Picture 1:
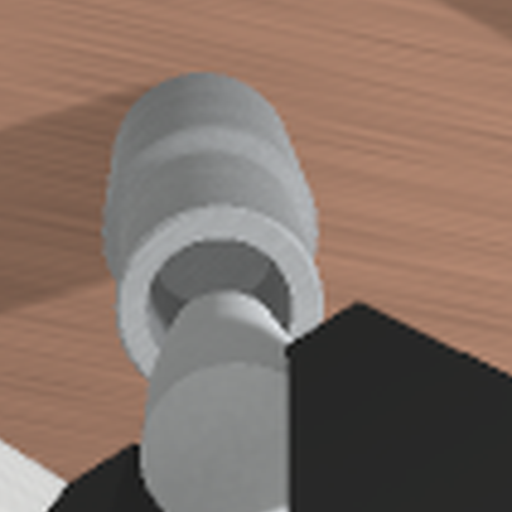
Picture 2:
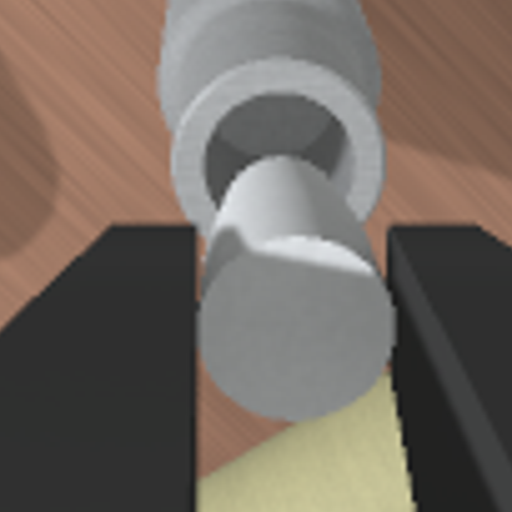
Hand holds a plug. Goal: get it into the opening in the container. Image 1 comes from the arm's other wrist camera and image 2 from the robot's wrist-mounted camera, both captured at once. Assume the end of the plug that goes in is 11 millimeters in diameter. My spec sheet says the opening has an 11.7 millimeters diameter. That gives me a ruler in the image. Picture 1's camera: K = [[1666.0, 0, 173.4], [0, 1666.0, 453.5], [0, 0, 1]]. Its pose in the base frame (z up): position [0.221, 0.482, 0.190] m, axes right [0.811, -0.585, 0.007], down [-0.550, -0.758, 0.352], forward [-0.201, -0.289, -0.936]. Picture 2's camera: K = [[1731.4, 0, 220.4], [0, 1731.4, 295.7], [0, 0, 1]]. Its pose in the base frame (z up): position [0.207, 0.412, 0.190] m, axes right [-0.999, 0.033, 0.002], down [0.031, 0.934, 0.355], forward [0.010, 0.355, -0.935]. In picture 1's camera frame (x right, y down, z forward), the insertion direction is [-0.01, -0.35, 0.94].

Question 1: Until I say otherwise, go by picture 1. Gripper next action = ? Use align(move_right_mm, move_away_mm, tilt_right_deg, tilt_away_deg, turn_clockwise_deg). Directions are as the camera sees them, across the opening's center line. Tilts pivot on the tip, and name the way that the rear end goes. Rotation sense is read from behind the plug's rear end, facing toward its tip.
align(0.0, 0.3, 0, 0, 0)
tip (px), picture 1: (224,346)
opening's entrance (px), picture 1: (219,310)
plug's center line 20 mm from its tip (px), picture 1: (234,440)
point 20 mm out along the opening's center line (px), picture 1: (228,389)
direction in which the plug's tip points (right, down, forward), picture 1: [0.00, -0.35, 0.94]
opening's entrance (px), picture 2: (279,166)
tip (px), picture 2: (281,213)
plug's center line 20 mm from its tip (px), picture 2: (294,315)
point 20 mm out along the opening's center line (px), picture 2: (289,252)
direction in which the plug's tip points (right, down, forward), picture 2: [0.00, -0.35, 0.94]
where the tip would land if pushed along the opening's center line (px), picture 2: (277,169)
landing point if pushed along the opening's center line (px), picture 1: (219,306)
